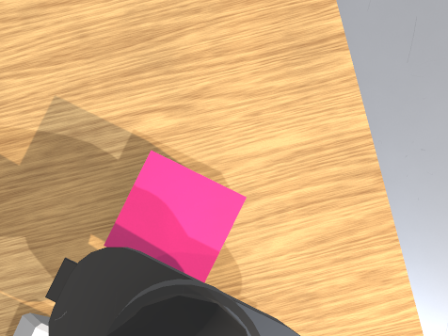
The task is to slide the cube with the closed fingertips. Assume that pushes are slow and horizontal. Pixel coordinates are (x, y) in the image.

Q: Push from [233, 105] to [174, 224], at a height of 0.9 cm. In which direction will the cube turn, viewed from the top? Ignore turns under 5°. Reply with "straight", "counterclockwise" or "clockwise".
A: straight
